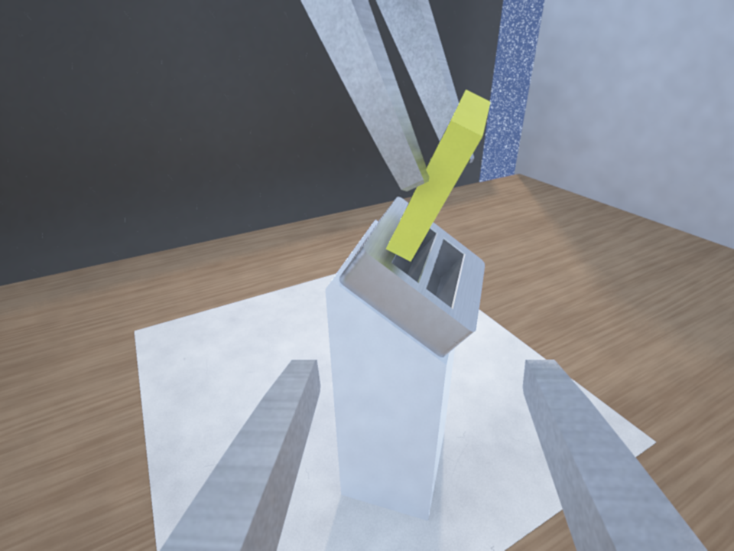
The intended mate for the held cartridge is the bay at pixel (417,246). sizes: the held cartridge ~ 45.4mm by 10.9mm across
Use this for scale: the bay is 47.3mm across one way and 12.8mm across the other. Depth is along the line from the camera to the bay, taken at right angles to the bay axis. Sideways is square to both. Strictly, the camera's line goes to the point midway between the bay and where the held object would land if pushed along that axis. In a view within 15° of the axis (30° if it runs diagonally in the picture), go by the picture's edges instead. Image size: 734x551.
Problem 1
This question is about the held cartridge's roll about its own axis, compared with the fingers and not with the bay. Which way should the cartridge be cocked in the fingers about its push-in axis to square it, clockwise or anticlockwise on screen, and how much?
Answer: clockwise, 17°

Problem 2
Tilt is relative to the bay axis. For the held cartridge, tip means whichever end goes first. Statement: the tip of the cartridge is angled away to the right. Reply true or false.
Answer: true

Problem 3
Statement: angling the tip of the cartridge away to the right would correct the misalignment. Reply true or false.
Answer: false

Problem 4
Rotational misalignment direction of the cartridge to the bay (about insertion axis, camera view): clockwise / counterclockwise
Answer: counterclockwise

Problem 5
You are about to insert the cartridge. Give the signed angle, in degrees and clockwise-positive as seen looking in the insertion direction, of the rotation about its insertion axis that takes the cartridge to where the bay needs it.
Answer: +2°

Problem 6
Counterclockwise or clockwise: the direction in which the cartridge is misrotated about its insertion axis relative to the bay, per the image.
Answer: counterclockwise

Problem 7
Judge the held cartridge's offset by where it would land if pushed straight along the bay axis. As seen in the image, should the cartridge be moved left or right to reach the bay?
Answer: Right
